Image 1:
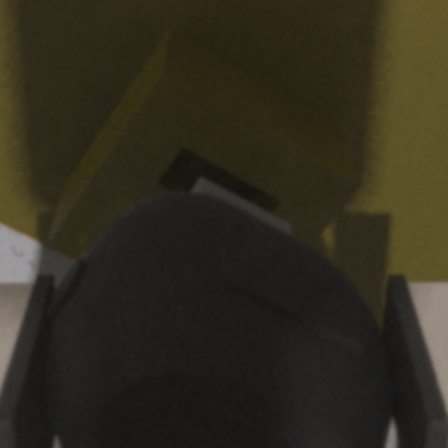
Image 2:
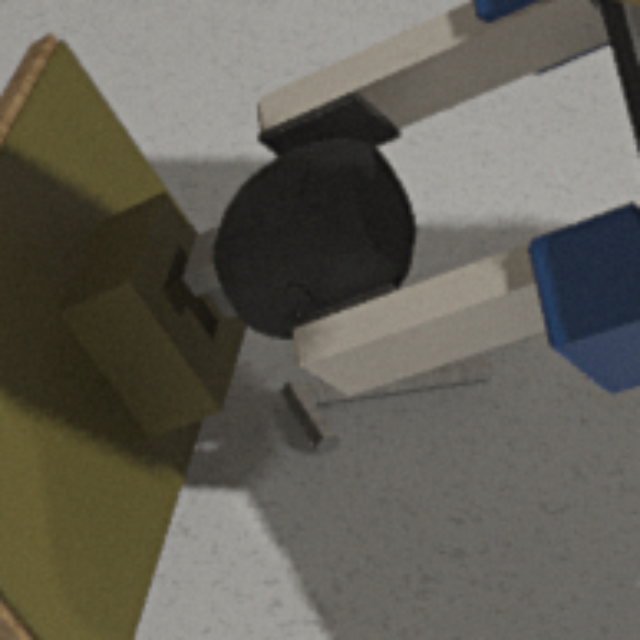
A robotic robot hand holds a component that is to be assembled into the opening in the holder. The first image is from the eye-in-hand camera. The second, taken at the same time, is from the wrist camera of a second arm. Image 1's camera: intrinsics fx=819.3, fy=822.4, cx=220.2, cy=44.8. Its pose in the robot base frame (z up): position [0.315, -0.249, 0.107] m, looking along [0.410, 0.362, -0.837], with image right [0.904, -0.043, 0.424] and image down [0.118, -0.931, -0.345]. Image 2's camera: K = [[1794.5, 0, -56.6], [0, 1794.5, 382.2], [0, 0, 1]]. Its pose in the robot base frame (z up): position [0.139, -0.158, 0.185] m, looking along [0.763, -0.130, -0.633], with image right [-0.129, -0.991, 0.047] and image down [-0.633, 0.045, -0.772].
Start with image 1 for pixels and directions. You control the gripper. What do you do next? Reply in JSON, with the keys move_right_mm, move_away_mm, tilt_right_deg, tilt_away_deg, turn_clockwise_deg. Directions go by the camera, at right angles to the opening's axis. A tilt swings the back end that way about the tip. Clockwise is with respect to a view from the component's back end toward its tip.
{"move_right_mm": -2.0, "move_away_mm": -0.9, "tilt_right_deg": 0, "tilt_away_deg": 0, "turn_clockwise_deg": 1}
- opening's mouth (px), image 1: (201, 216)
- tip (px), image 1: (218, 235)
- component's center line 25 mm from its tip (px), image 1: (220, 414)
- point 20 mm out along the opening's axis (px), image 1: (199, 342)
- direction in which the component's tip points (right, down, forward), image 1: [-0.01, -0.38, 0.92]
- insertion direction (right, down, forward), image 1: [-0.01, -0.39, 0.92]
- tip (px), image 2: (208, 284)
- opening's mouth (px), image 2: (193, 299)
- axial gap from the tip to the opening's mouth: 0.25 cm
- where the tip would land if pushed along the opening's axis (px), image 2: (195, 289)
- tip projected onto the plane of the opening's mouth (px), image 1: (218, 222)
